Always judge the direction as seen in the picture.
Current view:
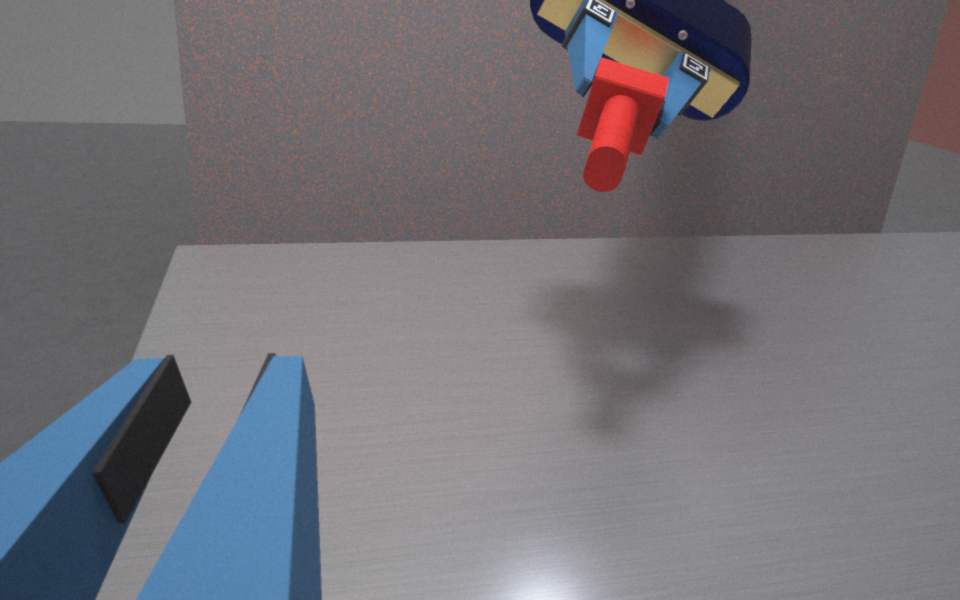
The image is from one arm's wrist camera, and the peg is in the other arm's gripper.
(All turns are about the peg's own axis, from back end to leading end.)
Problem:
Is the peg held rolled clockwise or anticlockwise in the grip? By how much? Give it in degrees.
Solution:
anticlockwise, 14 deg

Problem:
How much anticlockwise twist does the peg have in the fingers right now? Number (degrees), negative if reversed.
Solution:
14
